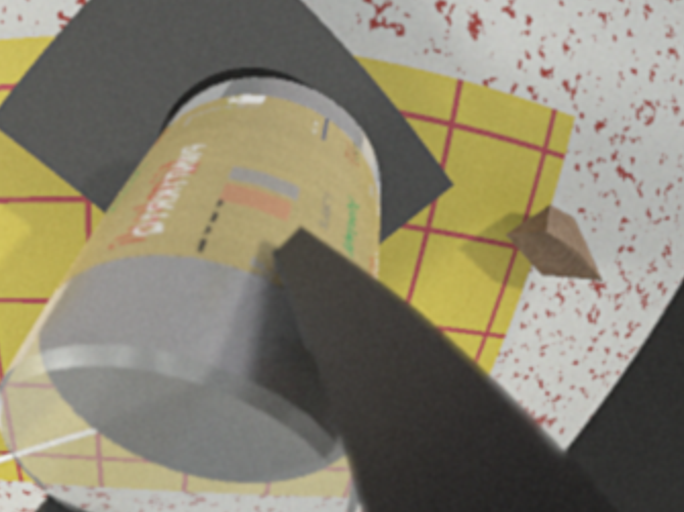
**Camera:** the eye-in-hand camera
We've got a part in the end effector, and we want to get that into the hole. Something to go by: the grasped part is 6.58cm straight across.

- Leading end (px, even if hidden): (268, 178)
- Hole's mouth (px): (252, 160)
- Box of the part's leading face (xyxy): [168, 82, 372, 259]
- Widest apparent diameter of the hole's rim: 191 px
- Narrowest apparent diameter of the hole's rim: 179 px
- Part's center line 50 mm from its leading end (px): (233, 280)
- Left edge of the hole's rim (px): (155, 159)
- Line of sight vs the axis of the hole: 14°
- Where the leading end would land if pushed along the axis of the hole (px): (254, 150)
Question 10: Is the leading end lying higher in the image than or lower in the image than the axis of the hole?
Higher
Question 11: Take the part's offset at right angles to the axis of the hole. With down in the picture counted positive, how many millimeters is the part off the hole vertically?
-4 mm
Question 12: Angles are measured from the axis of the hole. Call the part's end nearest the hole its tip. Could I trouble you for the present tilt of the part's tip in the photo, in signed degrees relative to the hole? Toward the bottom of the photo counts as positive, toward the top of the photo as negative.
-15°
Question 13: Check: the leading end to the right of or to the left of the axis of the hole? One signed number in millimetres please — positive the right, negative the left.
0
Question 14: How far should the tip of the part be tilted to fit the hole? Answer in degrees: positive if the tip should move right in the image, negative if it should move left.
-15°
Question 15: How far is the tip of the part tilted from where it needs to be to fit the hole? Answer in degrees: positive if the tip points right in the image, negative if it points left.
+15°
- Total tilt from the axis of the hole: 21°
